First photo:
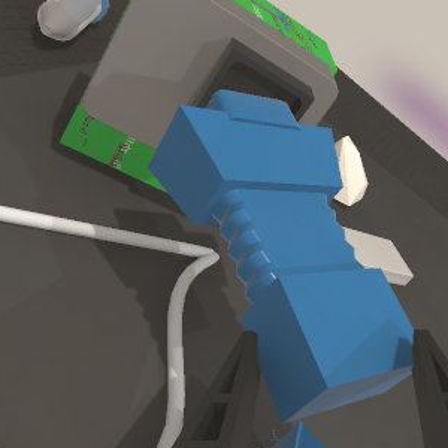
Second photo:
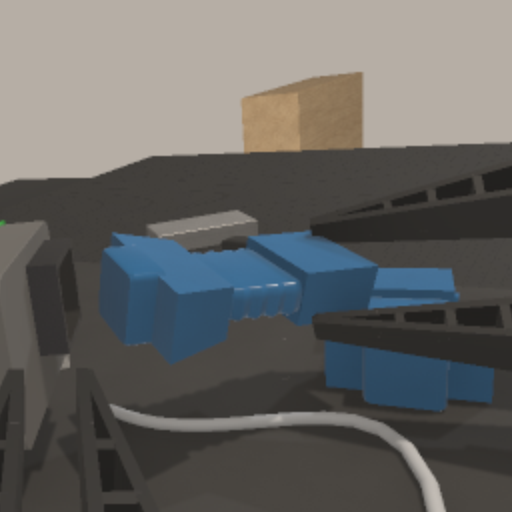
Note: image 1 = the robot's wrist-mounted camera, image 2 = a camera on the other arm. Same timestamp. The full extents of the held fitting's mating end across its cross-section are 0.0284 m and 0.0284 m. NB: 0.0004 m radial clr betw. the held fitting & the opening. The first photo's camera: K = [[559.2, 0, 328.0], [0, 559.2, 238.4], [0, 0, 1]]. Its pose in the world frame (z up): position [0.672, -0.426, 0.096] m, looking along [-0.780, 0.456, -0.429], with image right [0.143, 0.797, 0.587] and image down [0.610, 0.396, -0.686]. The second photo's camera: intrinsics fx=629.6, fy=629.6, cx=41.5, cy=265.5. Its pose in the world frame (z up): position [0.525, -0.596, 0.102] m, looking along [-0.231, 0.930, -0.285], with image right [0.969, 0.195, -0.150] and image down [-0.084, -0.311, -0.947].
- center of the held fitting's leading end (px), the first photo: (234, 124)
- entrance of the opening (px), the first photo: (249, 112)
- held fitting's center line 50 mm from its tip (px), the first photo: (291, 245)
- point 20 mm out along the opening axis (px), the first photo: (251, 138)
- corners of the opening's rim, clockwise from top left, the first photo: (235, 58), (305, 101), (262, 160), (194, 124)
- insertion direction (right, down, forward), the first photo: [-0.14, -0.61, 0.78]
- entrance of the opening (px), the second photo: (70, 293)
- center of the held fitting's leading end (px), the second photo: (113, 295)
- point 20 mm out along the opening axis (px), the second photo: (122, 289)
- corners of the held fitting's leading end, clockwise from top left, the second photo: (102, 248), (130, 276), (124, 346), (98, 312)
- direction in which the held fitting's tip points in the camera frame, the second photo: [-0.96, 0.09, -0.26]
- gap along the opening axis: 17 mm
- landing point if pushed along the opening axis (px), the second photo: (67, 299)
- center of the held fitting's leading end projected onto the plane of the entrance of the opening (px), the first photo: (234, 103)

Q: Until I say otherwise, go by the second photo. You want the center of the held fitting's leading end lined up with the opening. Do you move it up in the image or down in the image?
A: up

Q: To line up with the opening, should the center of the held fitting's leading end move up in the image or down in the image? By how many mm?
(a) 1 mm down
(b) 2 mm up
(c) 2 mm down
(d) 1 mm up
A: b

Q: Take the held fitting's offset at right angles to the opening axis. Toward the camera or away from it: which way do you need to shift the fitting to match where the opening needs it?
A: Away

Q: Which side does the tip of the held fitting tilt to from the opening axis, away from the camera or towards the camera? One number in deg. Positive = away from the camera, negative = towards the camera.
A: -28

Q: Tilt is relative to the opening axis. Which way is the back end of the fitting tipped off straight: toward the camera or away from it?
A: The back end is tipped away from the camera.

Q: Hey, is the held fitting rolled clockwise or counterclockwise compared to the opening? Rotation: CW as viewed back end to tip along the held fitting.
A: counterclockwise
